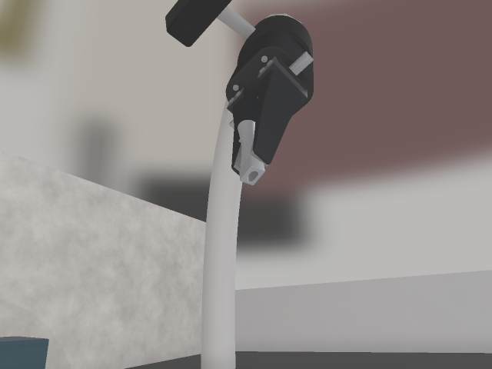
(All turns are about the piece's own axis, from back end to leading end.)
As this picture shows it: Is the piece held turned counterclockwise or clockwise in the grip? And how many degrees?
Counterclockwise, 12.4 deg

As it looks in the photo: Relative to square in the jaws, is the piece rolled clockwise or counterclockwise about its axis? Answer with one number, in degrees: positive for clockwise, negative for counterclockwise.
-12.4

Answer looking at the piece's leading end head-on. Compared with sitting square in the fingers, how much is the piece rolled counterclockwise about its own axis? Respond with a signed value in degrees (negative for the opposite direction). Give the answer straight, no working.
12.4
